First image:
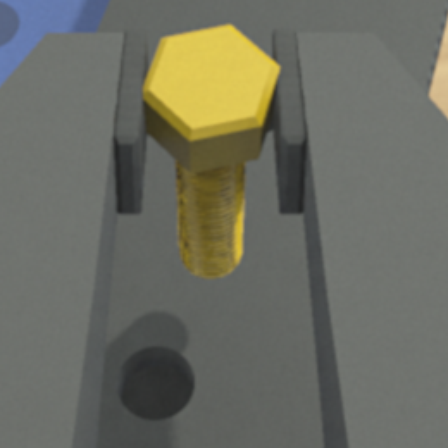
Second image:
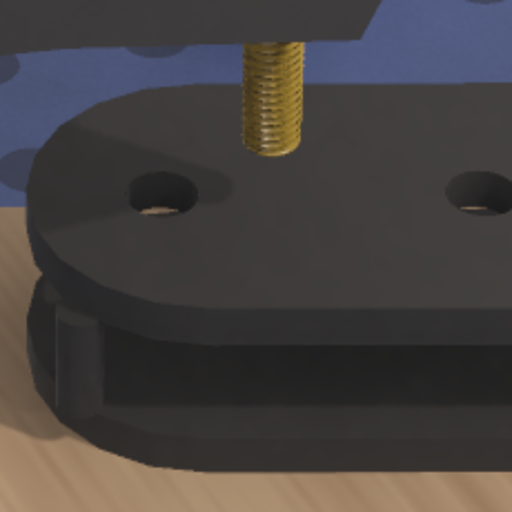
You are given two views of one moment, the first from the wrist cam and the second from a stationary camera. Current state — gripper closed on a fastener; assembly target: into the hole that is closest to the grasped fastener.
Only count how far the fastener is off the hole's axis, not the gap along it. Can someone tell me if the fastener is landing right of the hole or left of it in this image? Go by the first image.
It's landing right of it.
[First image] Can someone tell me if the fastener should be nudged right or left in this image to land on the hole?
It should be nudged left.
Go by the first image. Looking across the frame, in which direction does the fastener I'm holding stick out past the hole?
To the right.
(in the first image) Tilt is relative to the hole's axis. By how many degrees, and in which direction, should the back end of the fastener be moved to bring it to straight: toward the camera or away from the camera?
3°, away from the camera
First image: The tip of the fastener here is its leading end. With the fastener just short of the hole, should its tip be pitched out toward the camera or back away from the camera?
Out toward the camera
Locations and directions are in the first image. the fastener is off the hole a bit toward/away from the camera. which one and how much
away, 8.9 mm
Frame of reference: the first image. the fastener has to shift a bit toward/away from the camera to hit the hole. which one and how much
toward, 8.9 mm
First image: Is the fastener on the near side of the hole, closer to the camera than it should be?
No
